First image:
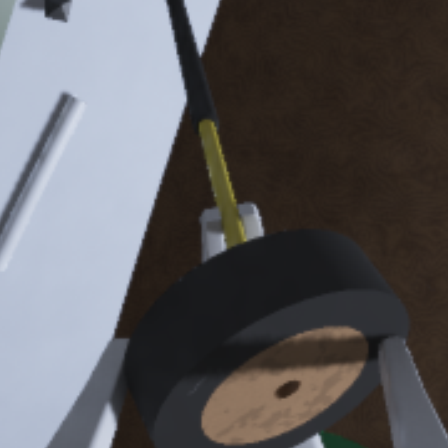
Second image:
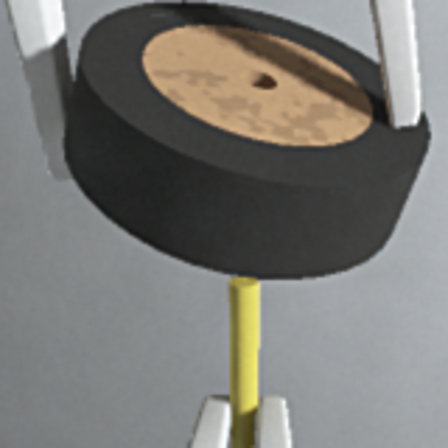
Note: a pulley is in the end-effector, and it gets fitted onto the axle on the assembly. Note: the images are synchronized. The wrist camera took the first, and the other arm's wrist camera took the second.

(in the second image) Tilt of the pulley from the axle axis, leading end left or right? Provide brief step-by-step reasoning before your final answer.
Leading end at (232,171)
10 mm back along its center line: (255,91)
If it were straight, that would be at (231,79)
The difference has a component of 23.8 px right
At about 9.61 px/mm, that's 23.8 / 9.61 = 2.5 mm
Its rear end leans asin(2.5 / 10) = 14° that way, so its leading end points left
Answer: Left

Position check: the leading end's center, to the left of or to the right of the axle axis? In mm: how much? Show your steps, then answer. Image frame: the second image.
Leading end at (232,171), axle at (243,281)
Gap along the axis ≈ 12.3 mm
Pushed straight on, it lands at (232,276)
Its miss has a component of 10.6 px left
Scale that way ≈ 8.96 px/mm
Offset = 10.6 / 8.96 = 1.2 mm
Answer: 1.2 mm left

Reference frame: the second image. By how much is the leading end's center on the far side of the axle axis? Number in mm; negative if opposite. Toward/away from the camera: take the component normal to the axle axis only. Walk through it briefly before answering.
The second image: leading end at (232,171), axle at (243,281)
The first image: leading end at (249,325), axle at (245,280)
Let g be the gap along the axis, d the offset away from the second image's camera, and s the offset to the right in the second image
s ≈ -1.2 mm
In the second image it looks 11.9 mm out along the axis: 0.92 g + 0.39 d = 11.9
In the first image it looks 6.1 mm out along the axis: 0.6 g - 0.8 d + 0.03 s = 6.1
Solving: g = 12.3 mm, d = 1.5 mm
Answer: 1.5

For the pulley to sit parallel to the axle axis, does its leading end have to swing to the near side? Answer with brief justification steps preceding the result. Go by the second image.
If it were straight, the pulley would be seen about 74° from end-on
It's seen about 58° from end-on
Its rear end leans 74 - 58 = 16° to the near side, so its leading end points to the far side
Answer: Yes

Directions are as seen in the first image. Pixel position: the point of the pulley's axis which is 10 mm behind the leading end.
(282,381)

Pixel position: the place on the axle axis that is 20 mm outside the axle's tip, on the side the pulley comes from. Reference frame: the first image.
(269,368)

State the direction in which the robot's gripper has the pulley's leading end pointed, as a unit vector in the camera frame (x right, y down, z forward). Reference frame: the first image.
[-0.44, -0.60, 0.67]

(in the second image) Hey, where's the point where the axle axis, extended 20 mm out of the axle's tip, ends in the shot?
(243,103)

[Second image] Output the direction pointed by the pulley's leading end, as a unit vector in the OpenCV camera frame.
[-0.26, 0.82, 0.52]

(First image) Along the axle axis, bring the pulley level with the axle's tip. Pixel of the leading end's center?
(236,274)

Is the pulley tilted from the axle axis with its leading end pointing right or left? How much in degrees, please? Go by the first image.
14° left

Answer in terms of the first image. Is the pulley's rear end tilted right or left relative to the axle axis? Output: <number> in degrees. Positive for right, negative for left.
14
